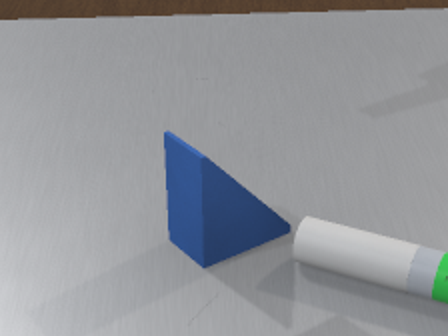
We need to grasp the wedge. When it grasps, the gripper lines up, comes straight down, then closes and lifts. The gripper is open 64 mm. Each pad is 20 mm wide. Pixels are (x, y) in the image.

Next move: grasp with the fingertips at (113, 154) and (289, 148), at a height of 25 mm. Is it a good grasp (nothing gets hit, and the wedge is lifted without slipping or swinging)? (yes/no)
no
